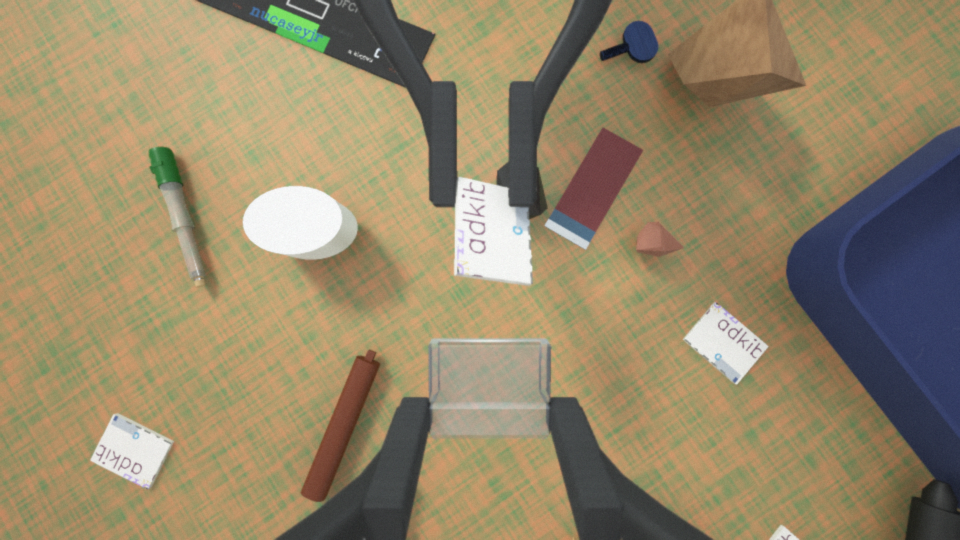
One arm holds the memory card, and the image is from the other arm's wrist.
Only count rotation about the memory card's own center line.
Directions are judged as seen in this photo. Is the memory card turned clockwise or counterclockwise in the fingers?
clockwise

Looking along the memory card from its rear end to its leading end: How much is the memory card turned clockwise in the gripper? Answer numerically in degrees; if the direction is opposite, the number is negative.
-22.4

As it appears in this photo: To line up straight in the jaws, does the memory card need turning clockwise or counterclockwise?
counterclockwise

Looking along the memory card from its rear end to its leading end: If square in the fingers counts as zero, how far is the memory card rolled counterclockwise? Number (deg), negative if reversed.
22.4
